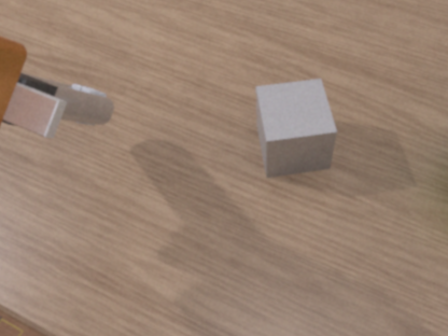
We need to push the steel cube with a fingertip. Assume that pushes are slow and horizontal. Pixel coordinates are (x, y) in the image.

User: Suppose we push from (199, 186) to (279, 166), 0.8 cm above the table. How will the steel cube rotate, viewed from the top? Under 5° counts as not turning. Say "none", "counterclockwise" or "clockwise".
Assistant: counterclockwise
